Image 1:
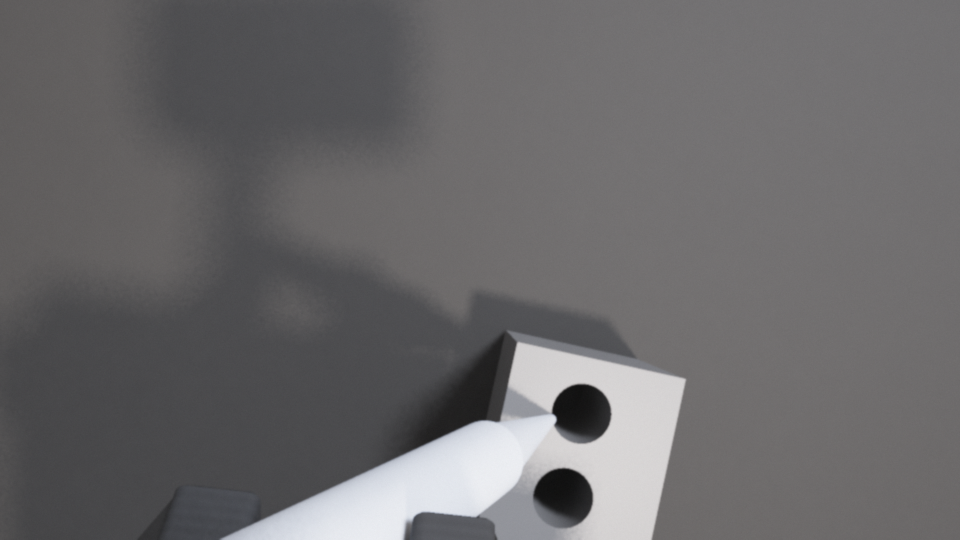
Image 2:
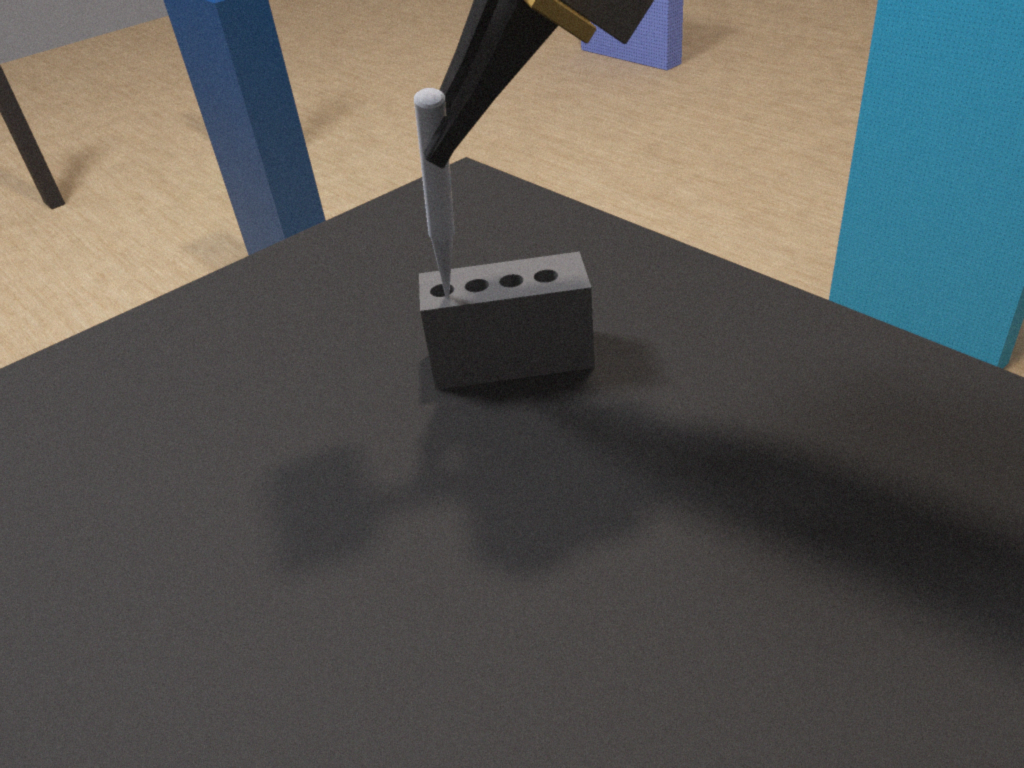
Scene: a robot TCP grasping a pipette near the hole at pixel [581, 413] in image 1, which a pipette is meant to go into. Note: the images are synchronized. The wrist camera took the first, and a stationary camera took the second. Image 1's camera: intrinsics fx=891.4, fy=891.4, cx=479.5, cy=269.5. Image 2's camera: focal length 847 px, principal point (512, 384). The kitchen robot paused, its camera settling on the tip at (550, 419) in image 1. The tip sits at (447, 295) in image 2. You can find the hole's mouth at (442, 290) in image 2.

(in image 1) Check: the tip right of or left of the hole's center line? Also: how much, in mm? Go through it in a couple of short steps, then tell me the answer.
Tip at (550, 419), hole at (581, 413)
Gap along the axis ≈ 0.5 mm
Pushed straight in, it lands at (550, 419)
Its miss has a component of 31.0 px left
Scale that way ≈ 4.73 px/mm
Offset = 31.0 / 4.73 = 6.6 mm
Answer: left, 6.6 mm
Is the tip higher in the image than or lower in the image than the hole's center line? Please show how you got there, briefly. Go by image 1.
Tip at (550, 419), hole at (581, 413)
Gap along the axis ≈ 0.5 mm
Pushed straight in, it lands at (550, 419)
Its miss has a component of 5.2 px down in the image
Scale that way ≈ 4.75 px/mm
Offset = 5.2 / 4.75 = 1.1 mm
Answer: lower
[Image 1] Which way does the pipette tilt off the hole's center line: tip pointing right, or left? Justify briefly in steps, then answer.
Tip at (550, 419)
50 mm back along its center line: (478, 463)
If it were straight, that would be at (582, 467)
The difference has a component of 102.7 px left
At about 6.42 px/mm, that's 102.7 / 6.42 = 16.0 mm
Its tail end leans asin(16.0 / 50) = 19° that way, so its tip points right
Answer: right
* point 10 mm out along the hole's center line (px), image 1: (588, 420)
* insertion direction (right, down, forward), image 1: [-0.02, 0.02, 1.00]
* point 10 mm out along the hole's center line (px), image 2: (439, 273)
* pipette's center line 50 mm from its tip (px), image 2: (441, 226)
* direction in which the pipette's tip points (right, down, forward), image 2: [-0.01, 0.55, 0.84]
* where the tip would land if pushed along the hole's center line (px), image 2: (447, 296)
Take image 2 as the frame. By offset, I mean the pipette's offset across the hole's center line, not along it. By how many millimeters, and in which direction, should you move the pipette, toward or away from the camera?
6.3 mm away from the camera
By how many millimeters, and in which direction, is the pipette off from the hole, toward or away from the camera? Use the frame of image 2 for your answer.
6.3 mm toward the camera
